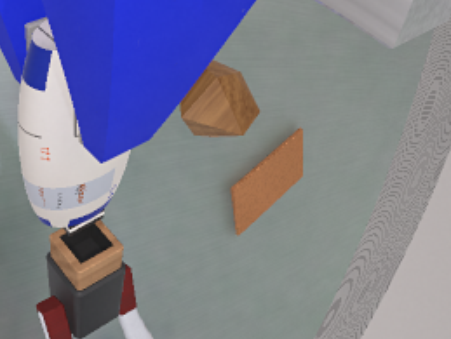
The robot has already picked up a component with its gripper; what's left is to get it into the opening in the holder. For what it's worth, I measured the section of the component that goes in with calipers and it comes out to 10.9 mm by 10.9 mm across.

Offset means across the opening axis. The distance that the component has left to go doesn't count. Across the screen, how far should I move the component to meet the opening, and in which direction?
3.4 mm to the right

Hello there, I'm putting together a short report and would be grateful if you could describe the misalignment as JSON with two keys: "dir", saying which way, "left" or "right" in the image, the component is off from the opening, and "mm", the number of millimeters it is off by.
{"dir": "left", "mm": 3.4}

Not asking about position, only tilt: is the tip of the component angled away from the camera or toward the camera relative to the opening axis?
Away

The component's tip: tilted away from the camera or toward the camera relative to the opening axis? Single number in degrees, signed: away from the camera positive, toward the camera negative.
2.5

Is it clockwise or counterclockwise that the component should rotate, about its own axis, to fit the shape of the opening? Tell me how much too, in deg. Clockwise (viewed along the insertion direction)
0.7 degrees clockwise

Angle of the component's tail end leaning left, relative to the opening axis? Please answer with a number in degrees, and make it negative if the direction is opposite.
-2.3

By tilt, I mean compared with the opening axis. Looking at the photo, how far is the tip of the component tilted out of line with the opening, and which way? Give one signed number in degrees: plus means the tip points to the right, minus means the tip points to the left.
-2.3°

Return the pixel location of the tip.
[74, 222]

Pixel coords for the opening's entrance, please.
[86, 240]

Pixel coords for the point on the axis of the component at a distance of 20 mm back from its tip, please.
[77, 174]

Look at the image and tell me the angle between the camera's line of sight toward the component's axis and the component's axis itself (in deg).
35.0

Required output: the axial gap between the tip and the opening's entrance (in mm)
9.9

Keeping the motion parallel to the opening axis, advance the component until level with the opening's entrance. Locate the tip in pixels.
[74, 242]

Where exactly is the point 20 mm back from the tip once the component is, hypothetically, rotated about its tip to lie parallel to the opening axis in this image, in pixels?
[74, 171]
